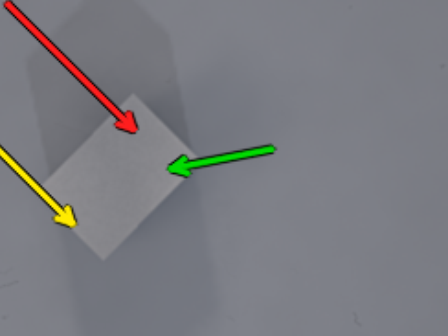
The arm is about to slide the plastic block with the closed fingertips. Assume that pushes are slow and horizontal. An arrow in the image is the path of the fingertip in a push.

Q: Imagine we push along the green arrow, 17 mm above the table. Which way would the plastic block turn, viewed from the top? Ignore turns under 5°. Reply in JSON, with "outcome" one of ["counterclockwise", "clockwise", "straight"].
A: {"outcome": "straight"}

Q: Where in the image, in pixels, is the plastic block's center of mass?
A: [121, 177]

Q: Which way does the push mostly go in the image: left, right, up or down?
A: left
